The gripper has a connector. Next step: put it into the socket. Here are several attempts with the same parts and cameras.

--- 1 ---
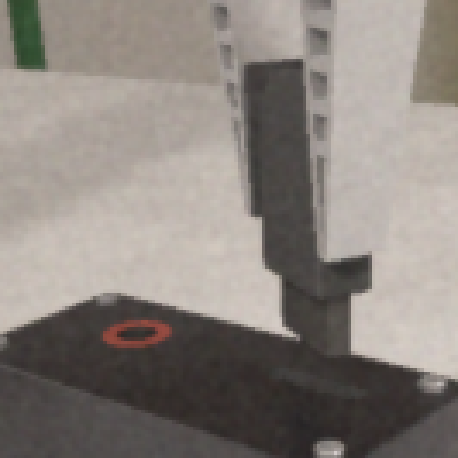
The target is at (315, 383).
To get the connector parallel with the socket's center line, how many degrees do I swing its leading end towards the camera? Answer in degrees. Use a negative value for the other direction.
-3
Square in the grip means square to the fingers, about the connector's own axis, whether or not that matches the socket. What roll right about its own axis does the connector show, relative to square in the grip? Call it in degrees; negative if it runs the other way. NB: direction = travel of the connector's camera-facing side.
0
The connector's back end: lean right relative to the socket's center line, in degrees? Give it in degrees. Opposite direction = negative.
2
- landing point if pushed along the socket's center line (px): (316, 383)

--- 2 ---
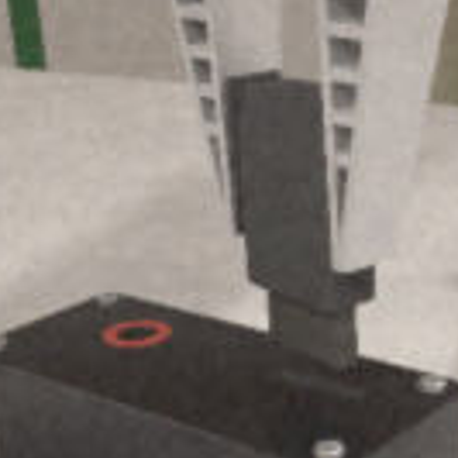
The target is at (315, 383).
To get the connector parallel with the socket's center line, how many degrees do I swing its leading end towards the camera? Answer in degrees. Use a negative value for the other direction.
0
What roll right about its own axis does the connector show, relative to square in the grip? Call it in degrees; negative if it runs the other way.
0
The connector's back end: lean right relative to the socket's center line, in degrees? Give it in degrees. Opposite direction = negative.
0
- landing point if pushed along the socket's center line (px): (313, 389)

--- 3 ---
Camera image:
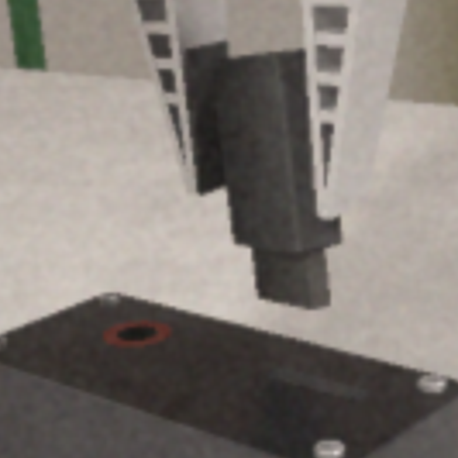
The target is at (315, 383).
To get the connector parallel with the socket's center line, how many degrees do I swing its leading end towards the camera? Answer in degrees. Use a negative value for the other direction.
-8
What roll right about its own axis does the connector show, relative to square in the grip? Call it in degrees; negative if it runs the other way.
-18
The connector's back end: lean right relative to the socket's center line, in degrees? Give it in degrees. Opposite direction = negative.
-4
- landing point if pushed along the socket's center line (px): (295, 350)

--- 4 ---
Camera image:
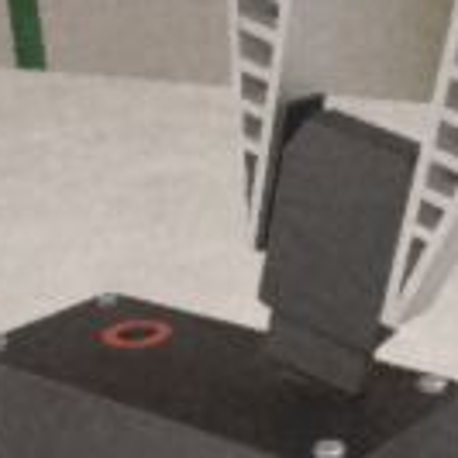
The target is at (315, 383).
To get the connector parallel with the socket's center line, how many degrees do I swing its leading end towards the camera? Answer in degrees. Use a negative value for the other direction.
10
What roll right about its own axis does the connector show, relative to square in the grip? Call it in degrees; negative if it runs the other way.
8
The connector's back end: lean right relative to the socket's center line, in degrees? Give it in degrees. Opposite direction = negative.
12
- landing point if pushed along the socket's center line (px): (314, 384)

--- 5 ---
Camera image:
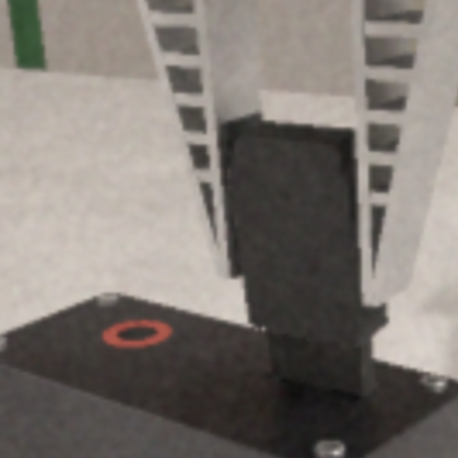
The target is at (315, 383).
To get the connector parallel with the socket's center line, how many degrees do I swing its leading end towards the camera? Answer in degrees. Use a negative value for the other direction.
5
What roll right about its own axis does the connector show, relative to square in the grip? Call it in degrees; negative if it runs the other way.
0
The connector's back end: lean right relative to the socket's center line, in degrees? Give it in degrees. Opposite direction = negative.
-4
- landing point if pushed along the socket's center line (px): (323, 386)
